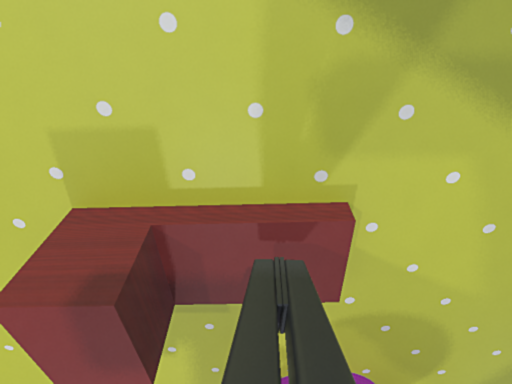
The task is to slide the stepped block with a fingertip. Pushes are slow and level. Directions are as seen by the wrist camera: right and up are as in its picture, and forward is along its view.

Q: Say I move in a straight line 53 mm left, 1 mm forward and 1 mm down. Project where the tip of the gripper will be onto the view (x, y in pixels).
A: [128, 274]

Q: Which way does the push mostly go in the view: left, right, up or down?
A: left

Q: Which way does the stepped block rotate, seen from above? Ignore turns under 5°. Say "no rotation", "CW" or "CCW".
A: CCW

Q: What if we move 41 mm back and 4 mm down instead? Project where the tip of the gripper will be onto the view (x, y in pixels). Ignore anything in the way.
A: [291, 343]

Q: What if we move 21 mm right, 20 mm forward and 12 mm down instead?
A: [324, 285]

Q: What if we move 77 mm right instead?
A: [495, 271]

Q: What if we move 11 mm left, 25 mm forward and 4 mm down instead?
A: [248, 264]

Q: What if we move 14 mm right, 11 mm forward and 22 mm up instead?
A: [310, 208]
